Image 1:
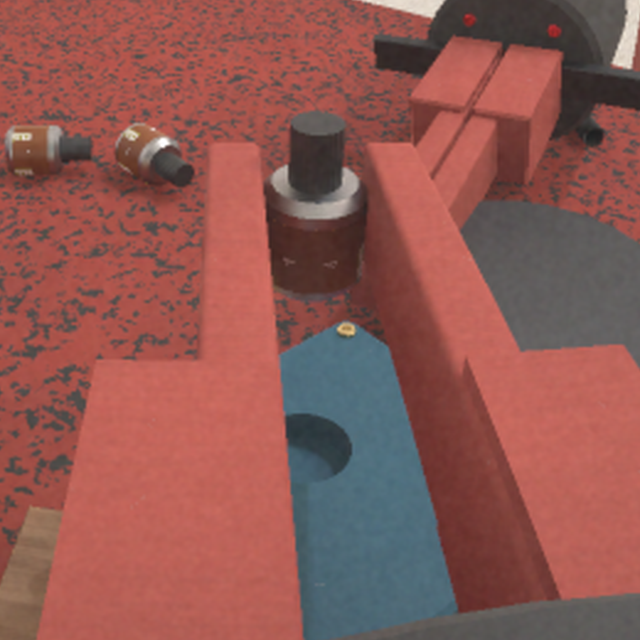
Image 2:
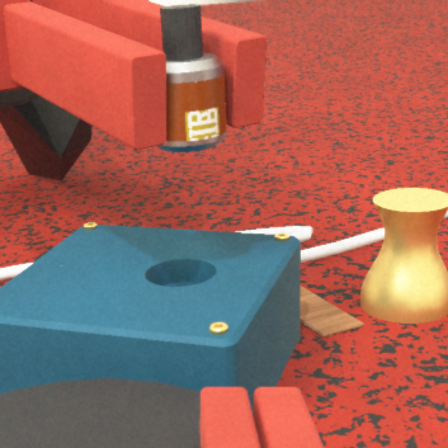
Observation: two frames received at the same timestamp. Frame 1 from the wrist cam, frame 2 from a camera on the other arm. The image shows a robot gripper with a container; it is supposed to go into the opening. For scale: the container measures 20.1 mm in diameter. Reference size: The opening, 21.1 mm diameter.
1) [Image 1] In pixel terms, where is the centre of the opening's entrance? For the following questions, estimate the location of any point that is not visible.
(303, 447)
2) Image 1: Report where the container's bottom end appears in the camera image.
(309, 277)
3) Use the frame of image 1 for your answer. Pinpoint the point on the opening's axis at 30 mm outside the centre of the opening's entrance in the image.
(310, 341)
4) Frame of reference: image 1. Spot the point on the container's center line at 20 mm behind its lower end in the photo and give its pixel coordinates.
(314, 189)
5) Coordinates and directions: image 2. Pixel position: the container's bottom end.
(188, 144)
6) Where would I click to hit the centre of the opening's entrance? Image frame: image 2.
(180, 272)
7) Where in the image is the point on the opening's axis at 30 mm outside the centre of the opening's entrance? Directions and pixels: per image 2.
(173, 172)
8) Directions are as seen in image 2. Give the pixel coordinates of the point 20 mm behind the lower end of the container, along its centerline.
(183, 65)
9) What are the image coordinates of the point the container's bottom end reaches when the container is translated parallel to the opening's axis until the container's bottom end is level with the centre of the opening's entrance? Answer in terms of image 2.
(197, 281)
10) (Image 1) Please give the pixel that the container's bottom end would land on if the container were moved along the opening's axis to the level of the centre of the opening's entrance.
(300, 418)
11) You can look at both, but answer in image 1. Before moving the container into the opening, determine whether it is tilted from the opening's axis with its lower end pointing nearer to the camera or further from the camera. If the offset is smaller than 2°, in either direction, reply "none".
none
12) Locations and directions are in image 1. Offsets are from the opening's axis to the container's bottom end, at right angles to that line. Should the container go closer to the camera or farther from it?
Closer
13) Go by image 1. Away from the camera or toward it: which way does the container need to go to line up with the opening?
toward
